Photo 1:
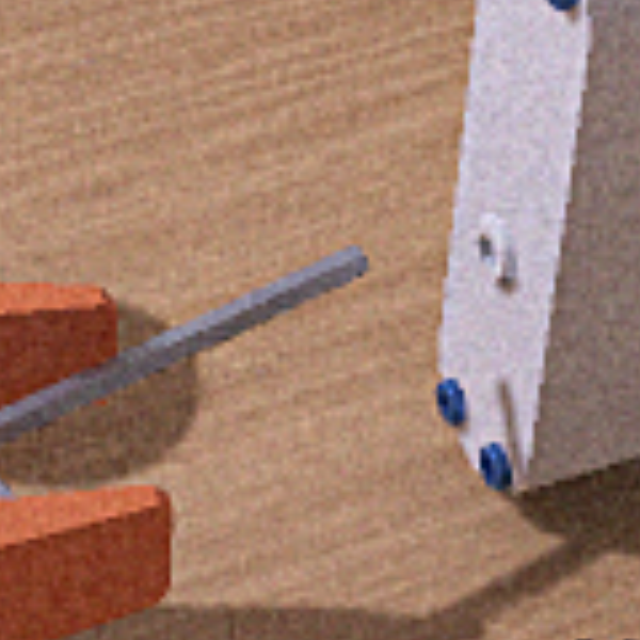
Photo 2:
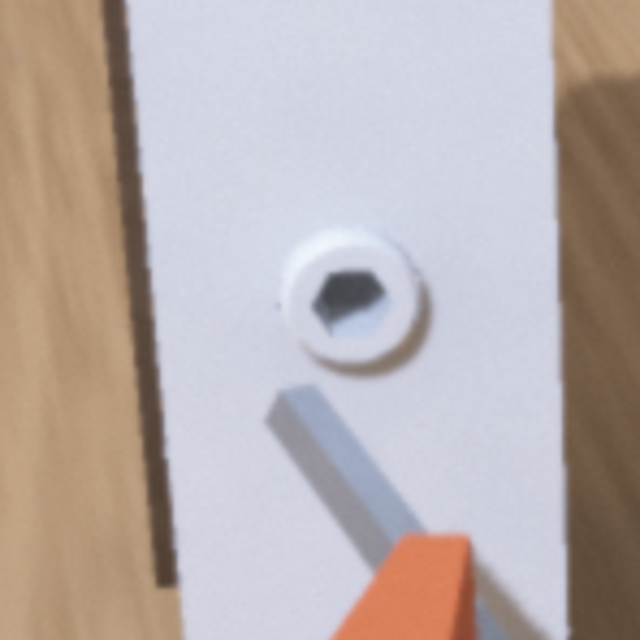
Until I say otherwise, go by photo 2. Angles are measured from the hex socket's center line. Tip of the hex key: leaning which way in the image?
Left

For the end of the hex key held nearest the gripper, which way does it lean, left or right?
right

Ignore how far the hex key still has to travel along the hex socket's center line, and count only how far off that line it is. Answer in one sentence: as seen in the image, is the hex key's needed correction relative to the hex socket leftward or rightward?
Its needed correction is rightward.

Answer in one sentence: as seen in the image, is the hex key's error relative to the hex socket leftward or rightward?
Its error is leftward.

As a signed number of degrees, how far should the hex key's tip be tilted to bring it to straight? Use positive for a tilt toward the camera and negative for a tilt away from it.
-2°

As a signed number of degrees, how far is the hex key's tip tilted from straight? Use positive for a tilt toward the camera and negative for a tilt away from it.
+2°
